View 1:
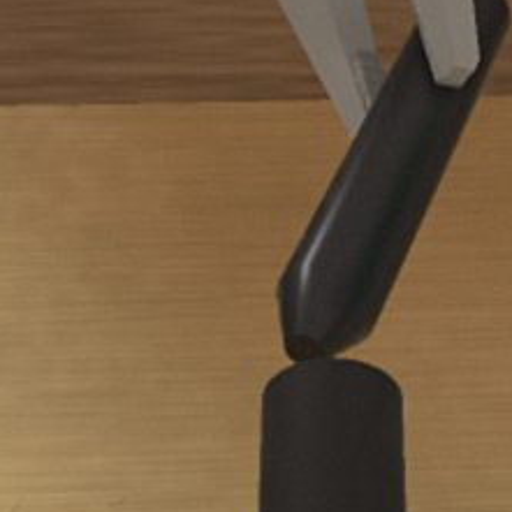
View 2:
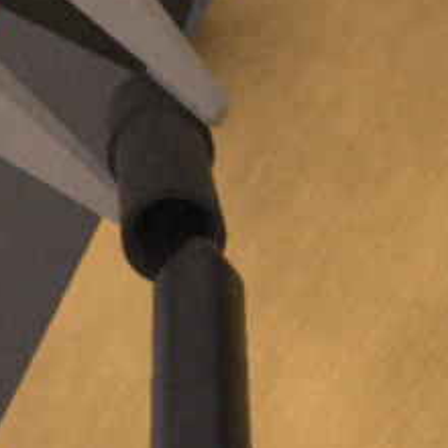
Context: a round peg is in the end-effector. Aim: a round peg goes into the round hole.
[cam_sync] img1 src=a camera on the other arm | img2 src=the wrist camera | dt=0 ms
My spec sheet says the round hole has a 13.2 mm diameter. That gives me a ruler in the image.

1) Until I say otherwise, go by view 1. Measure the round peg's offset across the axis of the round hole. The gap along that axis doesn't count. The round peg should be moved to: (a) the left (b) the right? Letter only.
b
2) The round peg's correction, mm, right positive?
3.2 mm
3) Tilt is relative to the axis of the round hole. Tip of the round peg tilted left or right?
Left
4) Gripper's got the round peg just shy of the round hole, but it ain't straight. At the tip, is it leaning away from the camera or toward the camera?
Toward
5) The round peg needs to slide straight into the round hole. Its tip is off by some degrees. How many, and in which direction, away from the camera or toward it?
6 degrees, toward the camera.
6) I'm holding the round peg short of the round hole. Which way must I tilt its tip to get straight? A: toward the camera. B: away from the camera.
B
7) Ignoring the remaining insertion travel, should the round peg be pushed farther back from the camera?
No.
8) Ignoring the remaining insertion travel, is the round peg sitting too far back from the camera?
Yes.
